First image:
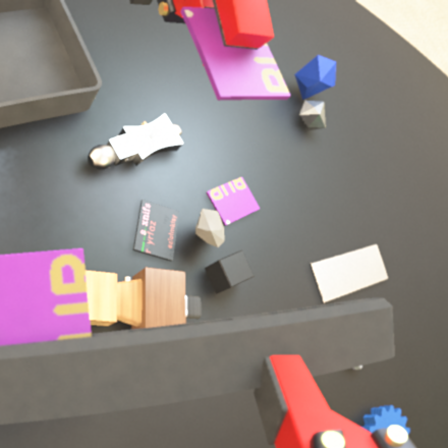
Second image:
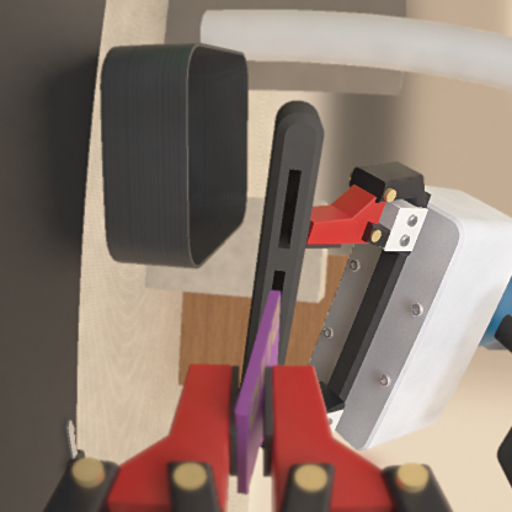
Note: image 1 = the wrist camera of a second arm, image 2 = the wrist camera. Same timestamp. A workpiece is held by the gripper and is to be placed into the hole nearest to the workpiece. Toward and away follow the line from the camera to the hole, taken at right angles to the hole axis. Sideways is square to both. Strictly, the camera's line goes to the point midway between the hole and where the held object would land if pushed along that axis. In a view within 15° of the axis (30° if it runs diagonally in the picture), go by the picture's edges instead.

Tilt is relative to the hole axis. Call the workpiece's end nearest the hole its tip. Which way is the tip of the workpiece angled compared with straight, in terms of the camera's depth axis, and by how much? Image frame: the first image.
Toward the camera, 5.0°

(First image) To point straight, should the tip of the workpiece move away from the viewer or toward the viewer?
away

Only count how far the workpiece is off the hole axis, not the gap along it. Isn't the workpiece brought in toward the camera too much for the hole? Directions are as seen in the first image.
No

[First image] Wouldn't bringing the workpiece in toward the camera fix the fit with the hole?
Yes

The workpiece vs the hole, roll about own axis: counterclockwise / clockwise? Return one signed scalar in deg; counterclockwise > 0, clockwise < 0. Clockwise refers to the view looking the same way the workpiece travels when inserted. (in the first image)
5.5

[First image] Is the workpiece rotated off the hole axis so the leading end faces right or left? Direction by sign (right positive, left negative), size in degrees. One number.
11.0

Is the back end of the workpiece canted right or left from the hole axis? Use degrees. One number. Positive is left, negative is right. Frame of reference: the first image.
11.0

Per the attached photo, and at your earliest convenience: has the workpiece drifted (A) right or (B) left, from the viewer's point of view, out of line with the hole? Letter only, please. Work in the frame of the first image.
B
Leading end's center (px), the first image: (255, 98)
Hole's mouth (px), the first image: (303, 309)
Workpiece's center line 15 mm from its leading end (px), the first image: (237, 54)
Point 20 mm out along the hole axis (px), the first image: (295, 230)
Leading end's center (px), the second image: (273, 335)
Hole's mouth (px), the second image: (289, 210)
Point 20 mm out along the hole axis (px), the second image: (292, 242)
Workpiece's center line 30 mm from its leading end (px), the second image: (244, 448)
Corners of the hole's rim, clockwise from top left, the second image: (289, 169), (301, 170), (289, 249), (277, 247)
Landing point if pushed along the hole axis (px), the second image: (269, 216)
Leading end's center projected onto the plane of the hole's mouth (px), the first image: (284, 309)

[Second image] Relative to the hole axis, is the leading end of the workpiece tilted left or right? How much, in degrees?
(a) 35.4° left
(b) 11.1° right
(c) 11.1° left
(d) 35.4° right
b
